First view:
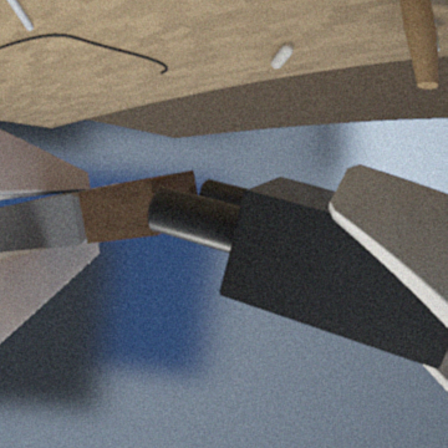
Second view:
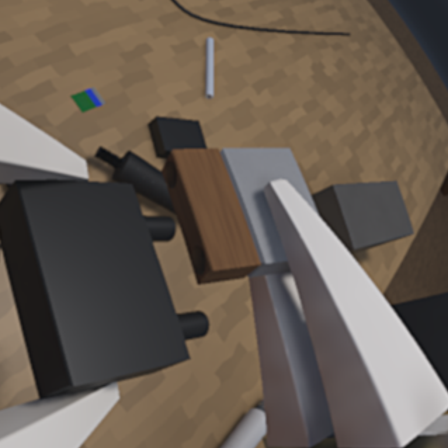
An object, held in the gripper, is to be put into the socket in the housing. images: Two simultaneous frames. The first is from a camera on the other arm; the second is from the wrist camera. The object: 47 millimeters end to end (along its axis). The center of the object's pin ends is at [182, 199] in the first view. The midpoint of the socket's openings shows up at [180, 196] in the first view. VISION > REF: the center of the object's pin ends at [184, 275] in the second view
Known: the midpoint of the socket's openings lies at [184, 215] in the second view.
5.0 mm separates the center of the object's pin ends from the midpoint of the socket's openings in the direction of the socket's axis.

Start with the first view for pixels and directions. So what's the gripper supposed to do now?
Swing the object's rear end 22° up in the image and 3° farther from the camera, pivoting on its leading end. Move the object 0.7 mm up in the image and 16.8 mm farther from the camera. Then guide it straight in.

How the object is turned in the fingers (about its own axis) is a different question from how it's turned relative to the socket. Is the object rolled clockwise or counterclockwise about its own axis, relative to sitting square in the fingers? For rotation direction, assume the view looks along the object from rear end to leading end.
counterclockwise

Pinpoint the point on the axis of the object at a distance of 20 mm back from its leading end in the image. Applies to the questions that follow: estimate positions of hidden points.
[287, 229]

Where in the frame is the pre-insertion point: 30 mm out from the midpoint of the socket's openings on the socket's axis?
[313, 177]

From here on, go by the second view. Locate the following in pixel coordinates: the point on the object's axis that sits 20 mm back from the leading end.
[126, 279]

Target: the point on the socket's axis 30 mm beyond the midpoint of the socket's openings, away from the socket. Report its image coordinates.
[79, 226]

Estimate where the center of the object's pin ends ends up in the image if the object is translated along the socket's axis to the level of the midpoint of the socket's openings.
[201, 272]

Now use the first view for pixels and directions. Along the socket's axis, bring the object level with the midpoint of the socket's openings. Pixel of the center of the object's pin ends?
[157, 203]

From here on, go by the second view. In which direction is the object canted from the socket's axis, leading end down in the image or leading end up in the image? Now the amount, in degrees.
4° down

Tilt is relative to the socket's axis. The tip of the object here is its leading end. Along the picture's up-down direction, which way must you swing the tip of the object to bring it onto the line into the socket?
Upward
